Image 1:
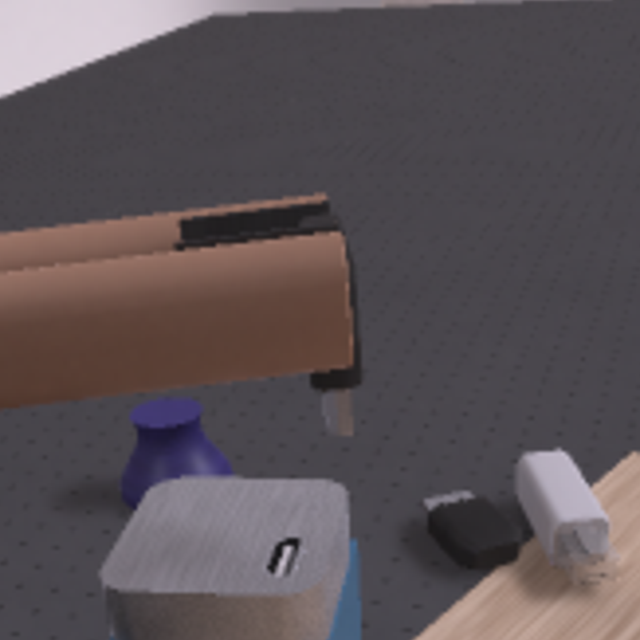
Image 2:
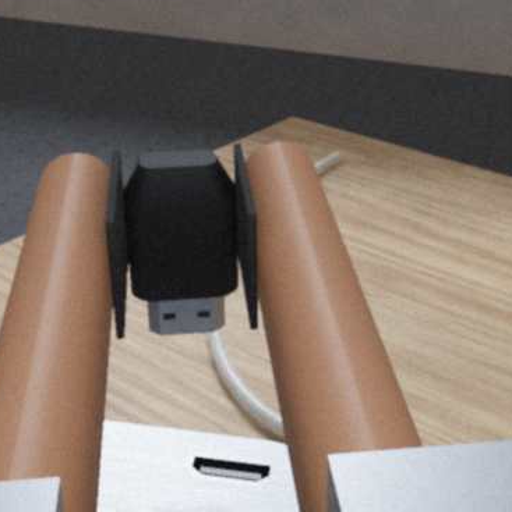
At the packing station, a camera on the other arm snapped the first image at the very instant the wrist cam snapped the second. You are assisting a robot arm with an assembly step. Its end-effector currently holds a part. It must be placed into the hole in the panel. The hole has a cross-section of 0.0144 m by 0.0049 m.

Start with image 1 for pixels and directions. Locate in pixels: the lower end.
(338, 423)

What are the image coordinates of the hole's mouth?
(283, 556)

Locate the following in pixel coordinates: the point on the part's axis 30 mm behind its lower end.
(323, 250)

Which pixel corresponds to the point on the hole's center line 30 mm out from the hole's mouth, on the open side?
(269, 407)

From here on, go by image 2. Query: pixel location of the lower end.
(187, 327)

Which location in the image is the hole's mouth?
(230, 469)

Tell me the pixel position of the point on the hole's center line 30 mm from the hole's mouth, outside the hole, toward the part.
(237, 330)

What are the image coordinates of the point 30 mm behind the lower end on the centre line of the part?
(179, 181)

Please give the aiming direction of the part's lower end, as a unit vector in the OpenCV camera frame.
[0.02, 0.90, 0.43]

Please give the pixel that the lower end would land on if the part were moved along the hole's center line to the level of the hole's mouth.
(185, 425)

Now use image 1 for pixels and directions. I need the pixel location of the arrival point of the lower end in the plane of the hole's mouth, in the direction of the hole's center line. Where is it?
(344, 531)

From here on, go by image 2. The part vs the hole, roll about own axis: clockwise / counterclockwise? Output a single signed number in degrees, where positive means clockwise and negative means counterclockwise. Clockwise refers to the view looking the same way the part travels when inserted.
-13

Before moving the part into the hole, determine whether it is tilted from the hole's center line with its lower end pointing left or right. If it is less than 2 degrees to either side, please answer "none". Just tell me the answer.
right

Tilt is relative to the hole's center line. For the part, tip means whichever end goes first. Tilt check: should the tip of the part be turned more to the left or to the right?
left

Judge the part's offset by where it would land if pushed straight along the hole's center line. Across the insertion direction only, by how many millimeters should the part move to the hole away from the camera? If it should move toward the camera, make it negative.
-12.1 mm

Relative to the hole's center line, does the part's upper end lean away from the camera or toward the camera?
toward

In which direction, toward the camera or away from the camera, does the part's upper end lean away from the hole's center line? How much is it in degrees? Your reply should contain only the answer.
toward, 2 degrees
